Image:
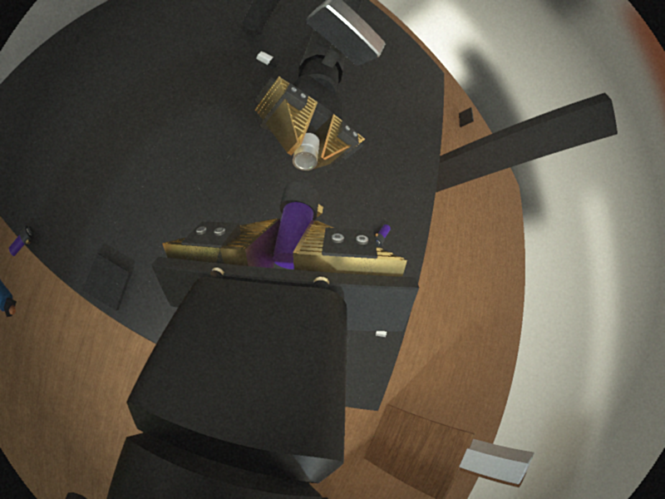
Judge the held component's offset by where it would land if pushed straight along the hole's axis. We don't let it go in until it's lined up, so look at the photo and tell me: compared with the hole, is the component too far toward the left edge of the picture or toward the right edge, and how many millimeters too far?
Toward the right edge, 1 mm
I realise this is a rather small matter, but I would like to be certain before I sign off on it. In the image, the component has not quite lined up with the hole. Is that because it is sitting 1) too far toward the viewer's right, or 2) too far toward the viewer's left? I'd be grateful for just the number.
1
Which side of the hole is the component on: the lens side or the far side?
the lens side
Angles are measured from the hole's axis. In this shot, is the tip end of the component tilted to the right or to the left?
It's tilted to the right.
